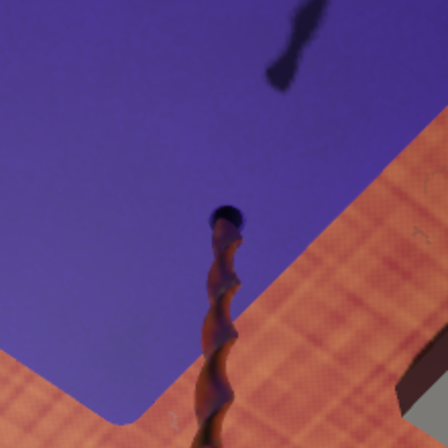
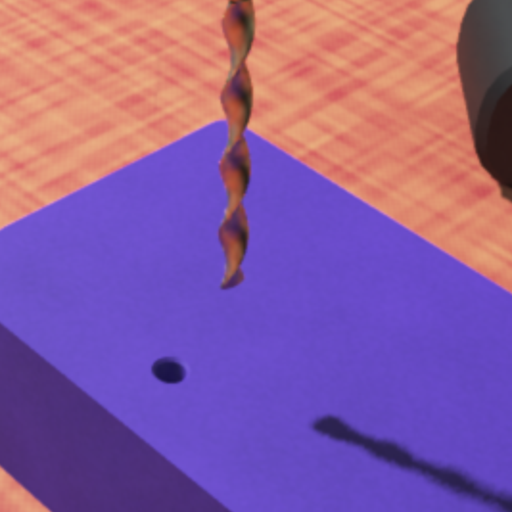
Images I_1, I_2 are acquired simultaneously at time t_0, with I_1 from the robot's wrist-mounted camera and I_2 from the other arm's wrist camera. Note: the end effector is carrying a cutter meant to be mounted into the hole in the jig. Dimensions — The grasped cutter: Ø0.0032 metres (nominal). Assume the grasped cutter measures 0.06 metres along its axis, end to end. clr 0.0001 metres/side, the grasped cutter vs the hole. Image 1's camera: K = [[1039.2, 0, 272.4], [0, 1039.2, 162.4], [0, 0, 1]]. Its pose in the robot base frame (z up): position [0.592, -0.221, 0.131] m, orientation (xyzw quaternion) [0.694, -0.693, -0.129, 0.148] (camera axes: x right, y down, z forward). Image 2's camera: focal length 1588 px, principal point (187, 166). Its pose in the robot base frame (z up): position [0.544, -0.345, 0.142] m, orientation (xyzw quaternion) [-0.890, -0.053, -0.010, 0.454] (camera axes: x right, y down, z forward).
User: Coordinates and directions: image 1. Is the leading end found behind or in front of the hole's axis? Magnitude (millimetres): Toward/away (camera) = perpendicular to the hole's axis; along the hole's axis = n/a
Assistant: in front, 5.6 mm
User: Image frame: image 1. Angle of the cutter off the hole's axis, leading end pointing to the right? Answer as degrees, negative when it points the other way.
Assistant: 2
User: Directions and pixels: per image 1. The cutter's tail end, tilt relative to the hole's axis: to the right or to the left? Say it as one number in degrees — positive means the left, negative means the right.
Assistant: 2
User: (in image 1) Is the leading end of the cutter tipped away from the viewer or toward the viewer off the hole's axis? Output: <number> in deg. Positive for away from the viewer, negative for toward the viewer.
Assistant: -4
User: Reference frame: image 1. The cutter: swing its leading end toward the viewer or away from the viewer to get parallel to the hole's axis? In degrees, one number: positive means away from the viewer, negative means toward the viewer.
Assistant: 4
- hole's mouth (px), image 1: (227, 220)
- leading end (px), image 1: (228, 229)
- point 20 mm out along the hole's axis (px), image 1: (224, 310)
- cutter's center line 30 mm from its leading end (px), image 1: (211, 429)
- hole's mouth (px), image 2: (170, 370)
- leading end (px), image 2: (232, 282)
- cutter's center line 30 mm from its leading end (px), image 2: (238, 27)
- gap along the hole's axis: 13.5 mm
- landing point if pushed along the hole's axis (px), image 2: (221, 378)
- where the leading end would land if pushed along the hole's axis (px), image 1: (230, 176)
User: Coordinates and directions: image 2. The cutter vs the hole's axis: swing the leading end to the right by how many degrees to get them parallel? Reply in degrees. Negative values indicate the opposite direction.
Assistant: -4
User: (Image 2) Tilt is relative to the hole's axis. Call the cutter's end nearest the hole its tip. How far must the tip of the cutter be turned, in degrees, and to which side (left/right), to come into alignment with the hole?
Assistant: 4 degrees, left
